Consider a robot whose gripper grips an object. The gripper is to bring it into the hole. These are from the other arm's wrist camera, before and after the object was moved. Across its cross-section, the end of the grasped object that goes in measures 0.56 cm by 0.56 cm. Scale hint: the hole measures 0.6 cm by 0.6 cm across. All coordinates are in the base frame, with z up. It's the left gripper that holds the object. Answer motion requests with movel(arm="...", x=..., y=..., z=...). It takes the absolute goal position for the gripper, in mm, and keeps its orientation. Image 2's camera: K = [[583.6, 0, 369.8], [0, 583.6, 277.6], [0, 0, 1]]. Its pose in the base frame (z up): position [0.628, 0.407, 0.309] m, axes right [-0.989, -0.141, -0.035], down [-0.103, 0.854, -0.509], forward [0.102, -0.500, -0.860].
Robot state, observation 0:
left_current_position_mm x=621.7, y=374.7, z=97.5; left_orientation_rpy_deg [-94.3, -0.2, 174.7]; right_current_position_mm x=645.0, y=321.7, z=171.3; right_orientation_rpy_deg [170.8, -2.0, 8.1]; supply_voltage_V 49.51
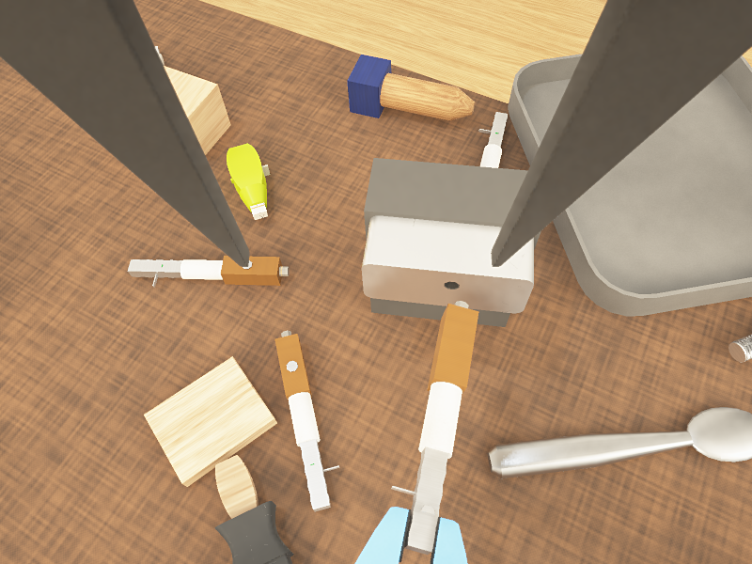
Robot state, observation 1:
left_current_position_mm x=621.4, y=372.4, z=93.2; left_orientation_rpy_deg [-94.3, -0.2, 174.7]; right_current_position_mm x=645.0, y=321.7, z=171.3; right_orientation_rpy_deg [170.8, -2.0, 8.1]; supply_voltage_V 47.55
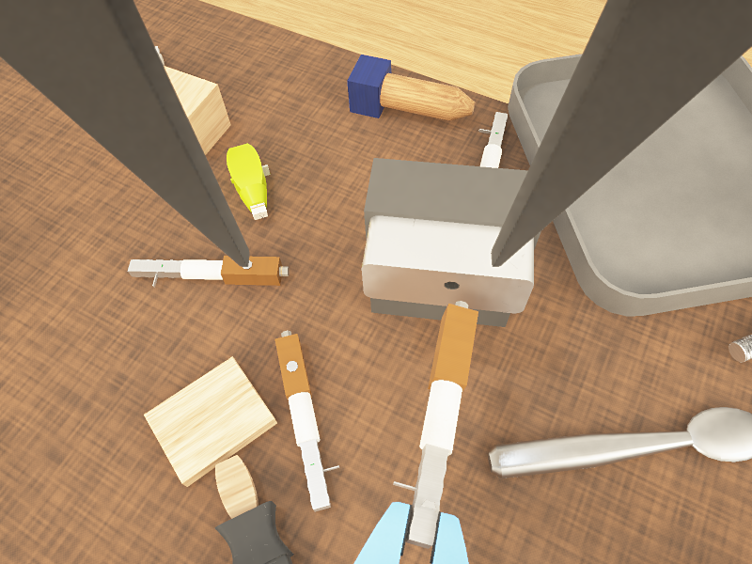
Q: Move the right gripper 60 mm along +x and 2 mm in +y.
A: movel(arm="right", x=705.0, y=323.7, z=171.3)
